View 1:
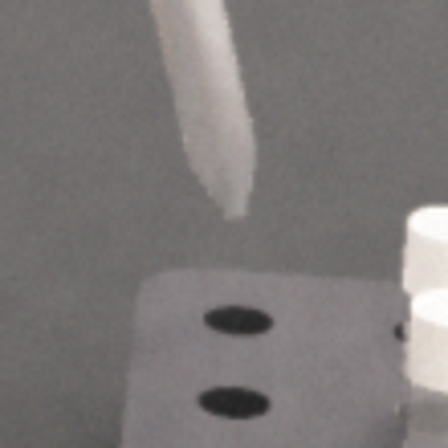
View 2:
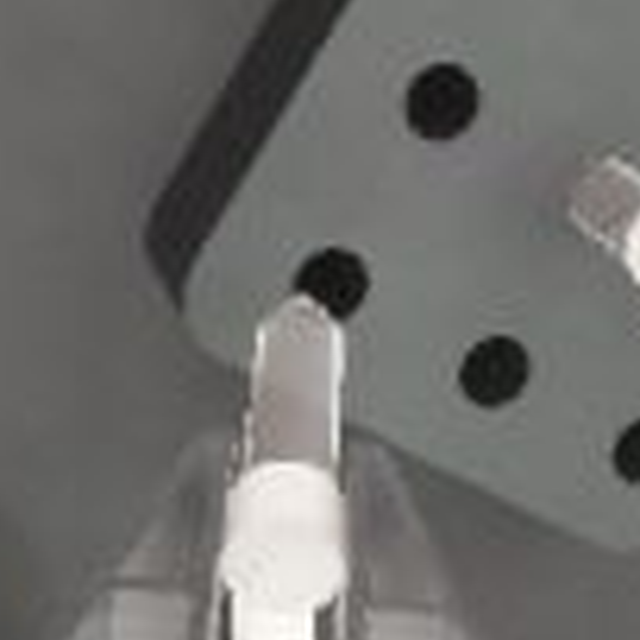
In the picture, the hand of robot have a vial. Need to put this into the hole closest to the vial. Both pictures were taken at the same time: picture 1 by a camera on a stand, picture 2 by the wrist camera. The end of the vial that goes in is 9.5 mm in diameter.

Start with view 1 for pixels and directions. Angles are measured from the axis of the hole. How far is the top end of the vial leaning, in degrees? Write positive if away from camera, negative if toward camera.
+11.3°
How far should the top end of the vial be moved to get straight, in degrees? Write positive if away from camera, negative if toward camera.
-11.3°
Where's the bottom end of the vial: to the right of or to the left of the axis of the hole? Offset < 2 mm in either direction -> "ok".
ok
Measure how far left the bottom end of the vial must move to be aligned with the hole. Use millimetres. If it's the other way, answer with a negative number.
-1.3
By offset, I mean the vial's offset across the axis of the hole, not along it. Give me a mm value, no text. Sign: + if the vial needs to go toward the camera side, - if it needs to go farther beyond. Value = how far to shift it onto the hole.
7.7
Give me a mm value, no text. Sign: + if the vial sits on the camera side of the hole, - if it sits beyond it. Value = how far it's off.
-7.7
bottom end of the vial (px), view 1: x=237, y=217
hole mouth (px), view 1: x=238, y=320
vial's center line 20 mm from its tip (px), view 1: x=204, y=76
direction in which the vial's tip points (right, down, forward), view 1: [0.23, 0.92, 0.31]
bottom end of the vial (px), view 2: x=302, y=303
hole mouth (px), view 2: x=330, y=286
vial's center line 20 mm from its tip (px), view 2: x=295, y=398
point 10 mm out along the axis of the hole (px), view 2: x=355, y=315
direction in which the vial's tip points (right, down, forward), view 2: [0.04, -0.43, 0.90]
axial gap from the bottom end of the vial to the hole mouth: 12.1 mm
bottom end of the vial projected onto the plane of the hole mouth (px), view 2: x=274, y=268
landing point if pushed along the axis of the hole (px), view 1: x=231, y=297
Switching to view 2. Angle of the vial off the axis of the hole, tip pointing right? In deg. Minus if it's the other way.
18.4
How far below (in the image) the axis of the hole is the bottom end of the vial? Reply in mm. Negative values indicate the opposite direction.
-3.1
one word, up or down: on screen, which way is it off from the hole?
up
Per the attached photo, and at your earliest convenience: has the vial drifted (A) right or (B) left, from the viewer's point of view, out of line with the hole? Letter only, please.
B
